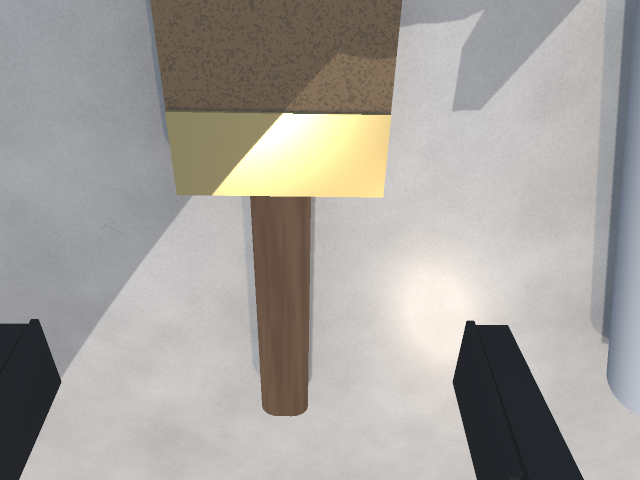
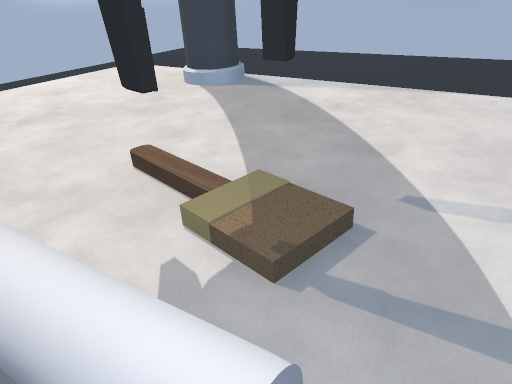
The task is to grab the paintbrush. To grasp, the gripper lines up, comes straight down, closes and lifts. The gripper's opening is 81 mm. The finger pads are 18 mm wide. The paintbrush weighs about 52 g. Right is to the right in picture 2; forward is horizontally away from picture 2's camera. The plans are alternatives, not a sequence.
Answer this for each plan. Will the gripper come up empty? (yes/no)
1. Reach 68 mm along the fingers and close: no
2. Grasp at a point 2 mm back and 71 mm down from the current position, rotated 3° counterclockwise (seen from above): no
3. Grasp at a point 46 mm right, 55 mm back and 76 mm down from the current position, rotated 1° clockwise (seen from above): no
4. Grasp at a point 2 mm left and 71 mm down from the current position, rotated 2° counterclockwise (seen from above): no
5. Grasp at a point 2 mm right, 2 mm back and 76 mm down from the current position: no
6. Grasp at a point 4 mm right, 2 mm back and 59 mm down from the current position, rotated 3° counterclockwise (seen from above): yes
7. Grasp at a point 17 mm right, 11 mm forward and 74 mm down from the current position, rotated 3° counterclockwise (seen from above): yes
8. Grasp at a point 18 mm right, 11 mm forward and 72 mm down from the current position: yes
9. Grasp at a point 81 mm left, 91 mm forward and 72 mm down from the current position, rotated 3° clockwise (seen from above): yes
